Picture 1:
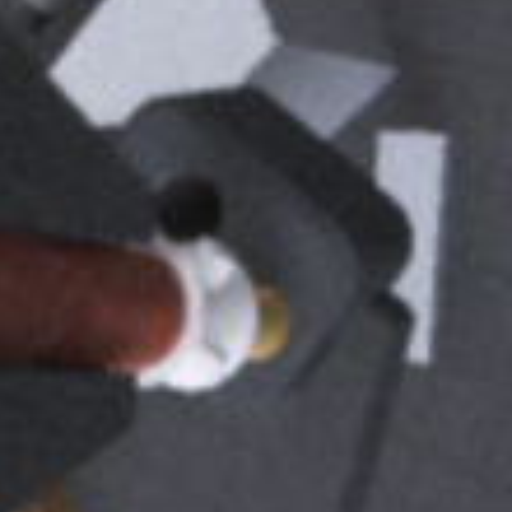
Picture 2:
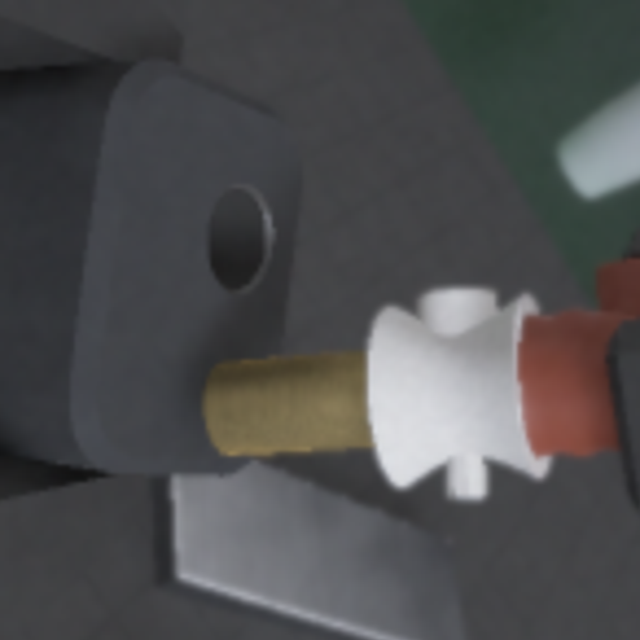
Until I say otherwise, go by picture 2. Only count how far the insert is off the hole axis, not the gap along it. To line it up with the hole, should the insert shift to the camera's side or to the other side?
the other side

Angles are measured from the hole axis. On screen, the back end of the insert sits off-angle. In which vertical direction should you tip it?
Down

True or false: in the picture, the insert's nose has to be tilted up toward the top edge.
True

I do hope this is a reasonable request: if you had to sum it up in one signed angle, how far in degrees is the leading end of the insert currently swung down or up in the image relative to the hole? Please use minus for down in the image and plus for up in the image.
-9°

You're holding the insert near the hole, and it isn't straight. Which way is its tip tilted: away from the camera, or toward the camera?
toward

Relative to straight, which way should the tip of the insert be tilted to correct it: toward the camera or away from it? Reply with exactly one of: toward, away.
away

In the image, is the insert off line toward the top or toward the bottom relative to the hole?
Toward the bottom

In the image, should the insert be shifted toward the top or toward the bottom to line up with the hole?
Toward the top
